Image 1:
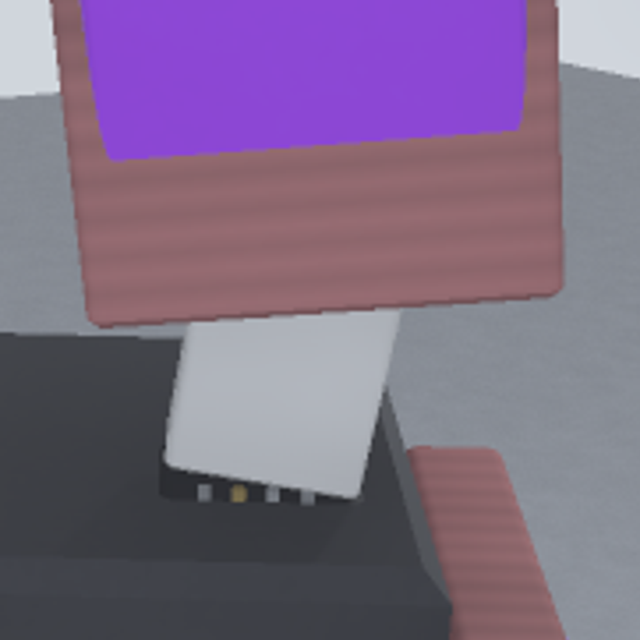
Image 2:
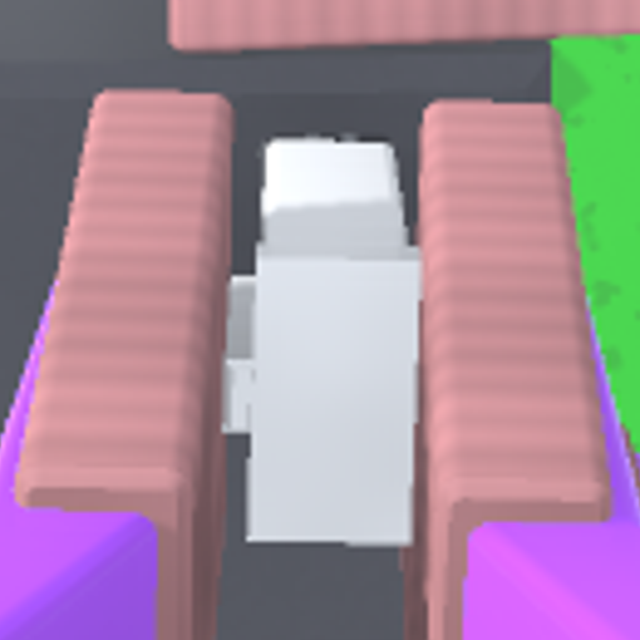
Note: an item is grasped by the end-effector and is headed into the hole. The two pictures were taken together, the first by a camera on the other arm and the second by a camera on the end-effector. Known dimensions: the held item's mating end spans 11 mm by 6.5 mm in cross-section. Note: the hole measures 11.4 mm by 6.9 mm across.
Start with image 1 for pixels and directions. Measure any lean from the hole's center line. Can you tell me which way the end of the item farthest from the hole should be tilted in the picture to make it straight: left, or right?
Left
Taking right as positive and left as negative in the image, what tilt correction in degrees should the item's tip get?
8°
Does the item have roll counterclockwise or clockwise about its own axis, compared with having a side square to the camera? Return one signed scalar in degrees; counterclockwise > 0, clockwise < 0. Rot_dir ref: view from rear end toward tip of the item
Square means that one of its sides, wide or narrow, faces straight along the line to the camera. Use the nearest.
6
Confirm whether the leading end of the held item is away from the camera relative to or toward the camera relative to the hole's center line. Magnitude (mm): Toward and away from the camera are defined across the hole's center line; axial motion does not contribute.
Away, 0.1 mm
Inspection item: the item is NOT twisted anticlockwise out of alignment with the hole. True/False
True
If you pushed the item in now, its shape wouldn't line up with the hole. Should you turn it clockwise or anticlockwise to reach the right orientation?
Turn it anticlockwise.
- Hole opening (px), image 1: (258, 473)
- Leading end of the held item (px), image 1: (260, 458)
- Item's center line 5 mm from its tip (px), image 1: (277, 380)
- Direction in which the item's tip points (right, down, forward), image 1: [-0.16, 0.92, 0.35]
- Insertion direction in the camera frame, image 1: [-0.03, 0.95, 0.32]
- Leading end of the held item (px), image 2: (326, 245)
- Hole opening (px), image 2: (329, 238)
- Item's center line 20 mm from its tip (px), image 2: (333, 388)
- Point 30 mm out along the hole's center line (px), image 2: (314, 564)
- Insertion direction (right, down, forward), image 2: [-0.01, -0.25, 0.97]
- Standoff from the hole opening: 0.9 mm
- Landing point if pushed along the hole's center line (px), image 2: (327, 237)
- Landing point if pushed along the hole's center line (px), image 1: (260, 472)
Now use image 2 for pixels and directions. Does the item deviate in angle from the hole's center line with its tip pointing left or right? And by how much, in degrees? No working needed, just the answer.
Left, 2°
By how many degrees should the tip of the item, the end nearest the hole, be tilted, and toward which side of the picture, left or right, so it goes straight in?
2° to the right
